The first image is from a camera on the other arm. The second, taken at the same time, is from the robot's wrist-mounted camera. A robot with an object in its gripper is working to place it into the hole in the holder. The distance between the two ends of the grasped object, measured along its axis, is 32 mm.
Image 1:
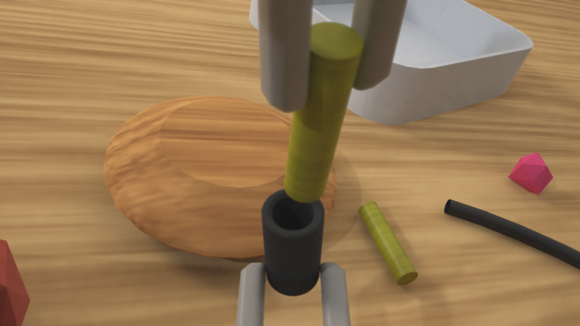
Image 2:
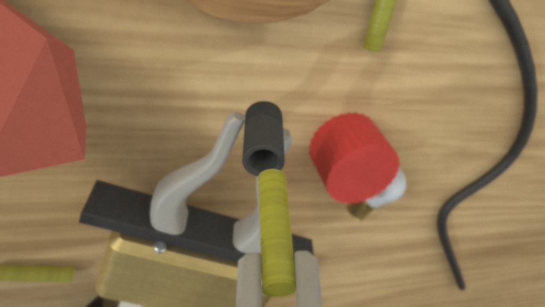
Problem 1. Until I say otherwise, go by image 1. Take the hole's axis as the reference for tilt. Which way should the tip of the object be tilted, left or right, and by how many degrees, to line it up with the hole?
Right, 5 degrees
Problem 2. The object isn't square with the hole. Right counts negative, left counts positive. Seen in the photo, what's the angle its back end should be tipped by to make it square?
5°
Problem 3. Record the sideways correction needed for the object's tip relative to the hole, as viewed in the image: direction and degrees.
Right, 5°
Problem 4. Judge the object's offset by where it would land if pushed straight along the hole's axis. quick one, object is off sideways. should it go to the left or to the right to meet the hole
to the left
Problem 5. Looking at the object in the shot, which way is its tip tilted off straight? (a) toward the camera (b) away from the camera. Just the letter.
b
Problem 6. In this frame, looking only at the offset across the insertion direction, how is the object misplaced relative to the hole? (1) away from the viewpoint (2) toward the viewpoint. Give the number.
1
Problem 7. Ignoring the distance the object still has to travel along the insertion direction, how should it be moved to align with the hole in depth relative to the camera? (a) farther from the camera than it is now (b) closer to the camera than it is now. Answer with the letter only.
b
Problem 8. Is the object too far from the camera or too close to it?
Too far from the camera, by 0.9 mm.
